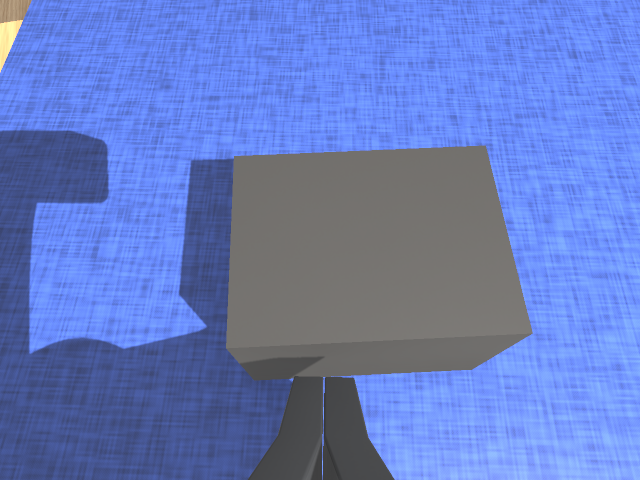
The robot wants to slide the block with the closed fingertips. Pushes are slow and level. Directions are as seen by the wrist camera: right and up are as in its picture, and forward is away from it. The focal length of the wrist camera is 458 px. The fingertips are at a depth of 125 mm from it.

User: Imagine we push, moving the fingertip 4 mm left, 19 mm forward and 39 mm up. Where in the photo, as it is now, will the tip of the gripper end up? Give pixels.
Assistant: [309, 264]

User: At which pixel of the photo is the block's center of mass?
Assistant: [362, 271]

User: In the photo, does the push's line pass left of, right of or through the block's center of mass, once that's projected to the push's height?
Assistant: Left of it

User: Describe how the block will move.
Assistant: It slides, and turns clockwise by about 25° (seen from above).

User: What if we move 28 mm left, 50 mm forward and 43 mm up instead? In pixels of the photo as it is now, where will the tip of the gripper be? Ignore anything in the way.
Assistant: [249, 251]

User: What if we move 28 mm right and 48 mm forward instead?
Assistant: [397, 364]

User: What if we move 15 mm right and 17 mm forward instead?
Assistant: [371, 391]

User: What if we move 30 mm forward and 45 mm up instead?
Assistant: [322, 246]

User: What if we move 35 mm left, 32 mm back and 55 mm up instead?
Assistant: [150, 200]

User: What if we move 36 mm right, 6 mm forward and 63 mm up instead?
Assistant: [450, 186]
